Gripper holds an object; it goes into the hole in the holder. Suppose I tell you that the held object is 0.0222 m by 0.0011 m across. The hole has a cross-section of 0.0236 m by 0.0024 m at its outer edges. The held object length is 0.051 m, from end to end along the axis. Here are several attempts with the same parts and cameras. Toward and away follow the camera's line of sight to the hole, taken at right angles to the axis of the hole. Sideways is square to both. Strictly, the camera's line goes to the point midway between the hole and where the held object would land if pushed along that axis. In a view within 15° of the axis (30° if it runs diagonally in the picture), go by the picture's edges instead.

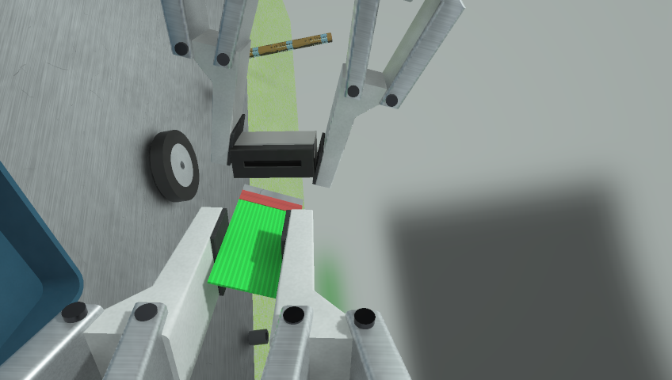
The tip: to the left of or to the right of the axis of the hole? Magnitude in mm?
right, 4.4 mm

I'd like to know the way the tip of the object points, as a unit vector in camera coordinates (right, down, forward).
[0.00, -0.51, 0.86]

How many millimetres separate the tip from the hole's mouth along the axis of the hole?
21.2 mm

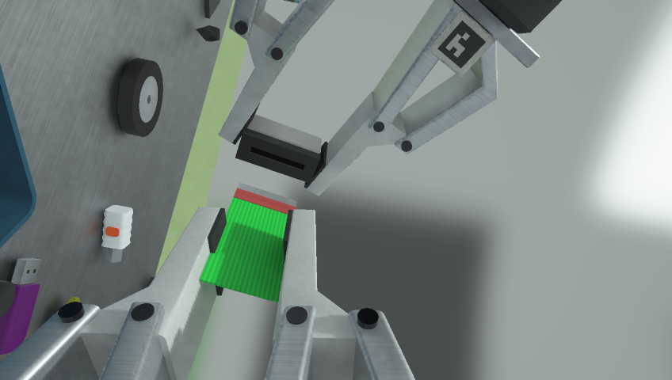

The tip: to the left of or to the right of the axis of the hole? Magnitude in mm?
0.0 mm

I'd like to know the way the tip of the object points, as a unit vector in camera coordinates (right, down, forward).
[0.00, -0.51, 0.86]

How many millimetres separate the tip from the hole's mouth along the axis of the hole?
27.8 mm

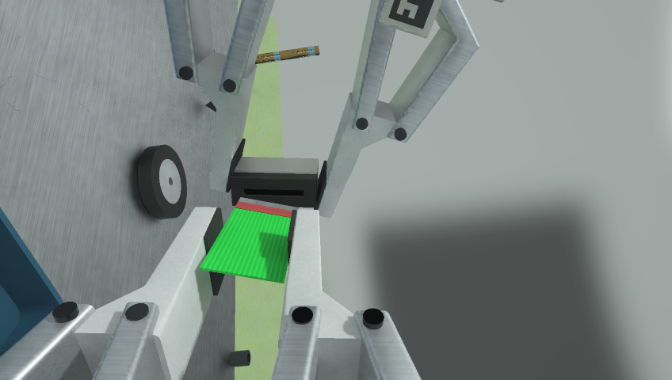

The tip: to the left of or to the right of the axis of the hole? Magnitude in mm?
left, 0.1 mm

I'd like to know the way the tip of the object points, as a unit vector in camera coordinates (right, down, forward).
[-0.01, -0.34, 0.94]

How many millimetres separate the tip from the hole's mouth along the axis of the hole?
10.5 mm

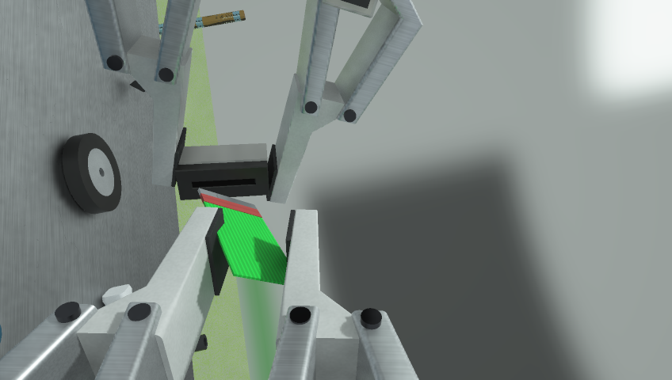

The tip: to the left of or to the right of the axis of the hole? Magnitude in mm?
right, 1.9 mm

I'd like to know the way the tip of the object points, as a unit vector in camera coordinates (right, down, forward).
[-0.44, -0.43, 0.79]

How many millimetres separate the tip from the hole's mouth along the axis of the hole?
9.8 mm

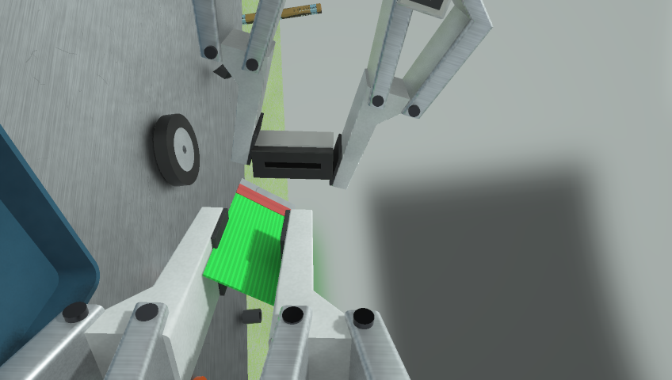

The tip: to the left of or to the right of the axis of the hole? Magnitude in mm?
left, 6.7 mm

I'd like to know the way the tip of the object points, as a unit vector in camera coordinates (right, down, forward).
[0.00, -0.51, 0.86]

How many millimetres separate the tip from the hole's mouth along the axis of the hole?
24.6 mm

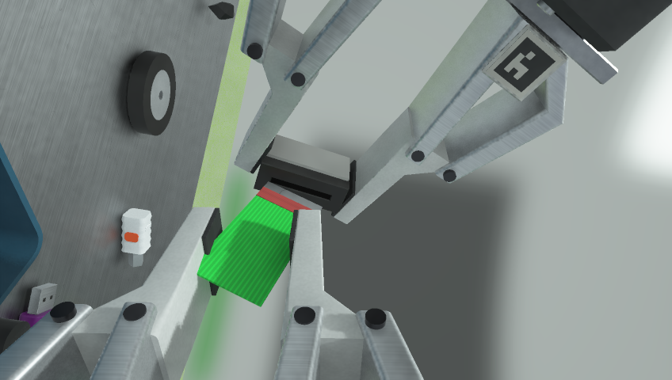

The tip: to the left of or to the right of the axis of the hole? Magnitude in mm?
left, 1.8 mm

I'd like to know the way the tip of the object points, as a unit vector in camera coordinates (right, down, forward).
[0.29, -0.48, 0.83]

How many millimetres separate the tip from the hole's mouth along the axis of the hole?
4.7 mm

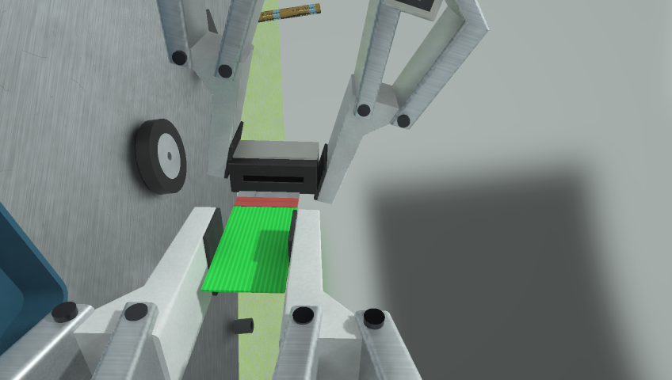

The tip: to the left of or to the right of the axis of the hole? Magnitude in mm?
0.0 mm

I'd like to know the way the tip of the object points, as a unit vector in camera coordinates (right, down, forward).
[0.00, -0.51, 0.86]

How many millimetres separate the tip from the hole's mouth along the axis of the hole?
10.2 mm

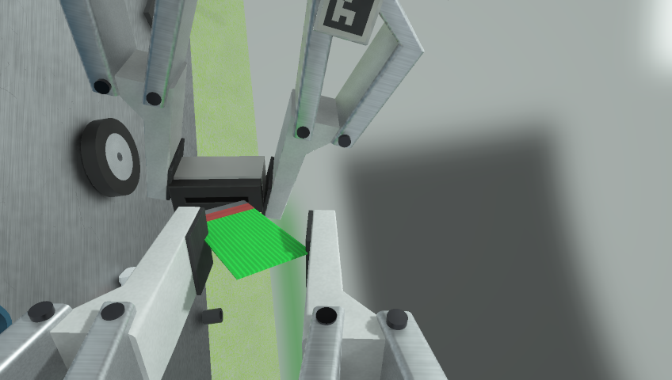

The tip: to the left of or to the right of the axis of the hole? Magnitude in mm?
right, 0.5 mm

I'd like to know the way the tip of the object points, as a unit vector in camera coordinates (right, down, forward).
[-0.55, -0.26, 0.79]

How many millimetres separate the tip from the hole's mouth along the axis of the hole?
7.5 mm
